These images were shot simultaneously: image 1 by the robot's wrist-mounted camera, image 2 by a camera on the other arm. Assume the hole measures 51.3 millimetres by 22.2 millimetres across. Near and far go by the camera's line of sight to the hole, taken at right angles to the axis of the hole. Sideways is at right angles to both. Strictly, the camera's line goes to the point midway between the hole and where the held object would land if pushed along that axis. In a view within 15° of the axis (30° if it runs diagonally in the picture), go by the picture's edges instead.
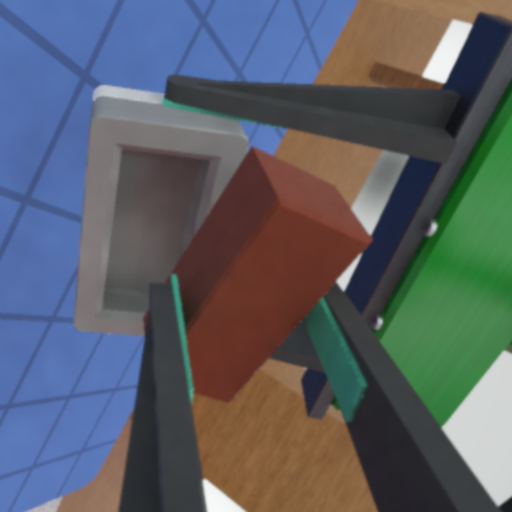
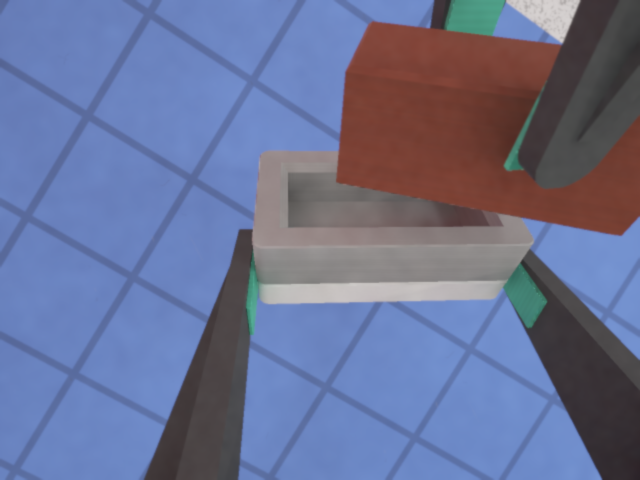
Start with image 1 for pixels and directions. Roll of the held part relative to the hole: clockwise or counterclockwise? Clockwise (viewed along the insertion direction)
clockwise
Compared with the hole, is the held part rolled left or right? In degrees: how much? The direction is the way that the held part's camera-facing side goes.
right, 17.5°
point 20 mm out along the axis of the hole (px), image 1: [155, 291]
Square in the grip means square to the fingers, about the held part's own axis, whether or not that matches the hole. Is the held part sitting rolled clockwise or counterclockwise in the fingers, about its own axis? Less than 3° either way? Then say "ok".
clockwise
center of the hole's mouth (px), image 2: [384, 192]
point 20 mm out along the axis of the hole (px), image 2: [400, 123]
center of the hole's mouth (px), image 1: [151, 246]
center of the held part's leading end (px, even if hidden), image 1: [230, 254]
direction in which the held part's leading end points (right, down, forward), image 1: [-0.07, -0.63, 0.77]
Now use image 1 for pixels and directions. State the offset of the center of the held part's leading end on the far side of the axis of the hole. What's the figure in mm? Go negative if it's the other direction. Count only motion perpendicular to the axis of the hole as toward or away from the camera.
-5
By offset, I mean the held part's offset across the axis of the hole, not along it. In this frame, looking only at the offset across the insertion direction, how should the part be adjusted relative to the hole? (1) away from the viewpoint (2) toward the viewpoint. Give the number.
1
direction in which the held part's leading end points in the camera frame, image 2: [-0.03, 0.67, 0.74]
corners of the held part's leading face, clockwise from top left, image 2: [359, 130], [586, 168], [612, 235], [340, 183]
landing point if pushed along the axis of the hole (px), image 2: [443, 236]
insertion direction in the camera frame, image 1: [-0.06, -0.62, 0.79]
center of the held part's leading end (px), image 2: [468, 176]
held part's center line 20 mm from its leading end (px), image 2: [509, 78]
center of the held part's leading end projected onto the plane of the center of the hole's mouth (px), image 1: [218, 216]
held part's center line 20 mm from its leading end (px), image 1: [247, 310]
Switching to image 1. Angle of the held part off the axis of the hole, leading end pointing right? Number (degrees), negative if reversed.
-0.4
